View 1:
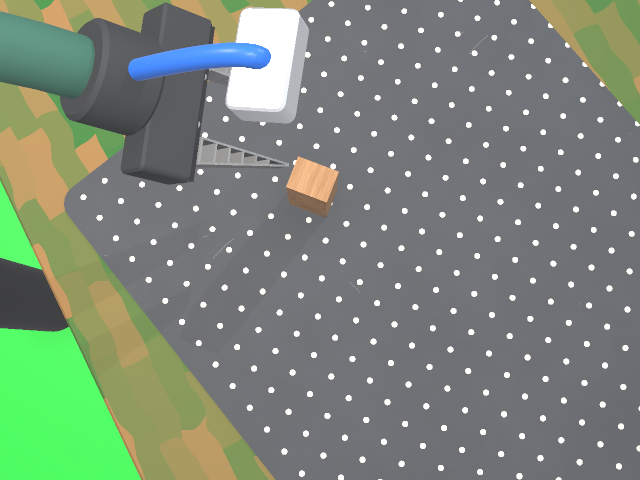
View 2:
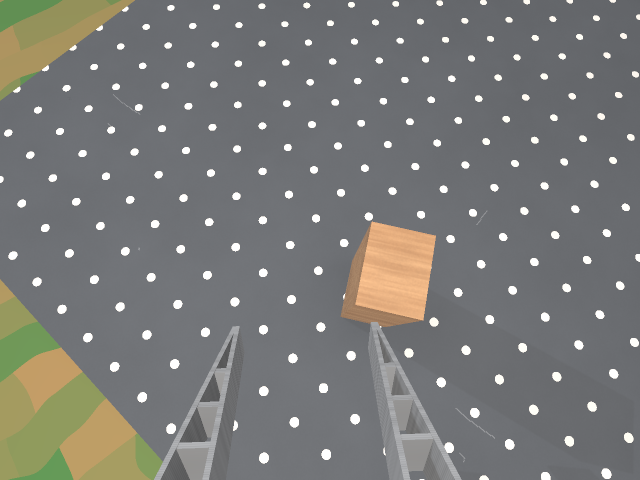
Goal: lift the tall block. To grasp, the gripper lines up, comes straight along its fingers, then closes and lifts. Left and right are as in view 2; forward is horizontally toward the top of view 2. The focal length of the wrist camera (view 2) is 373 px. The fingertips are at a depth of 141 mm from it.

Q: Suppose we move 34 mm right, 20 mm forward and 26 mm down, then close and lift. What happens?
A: It's held firmly, and lifts cleanly.
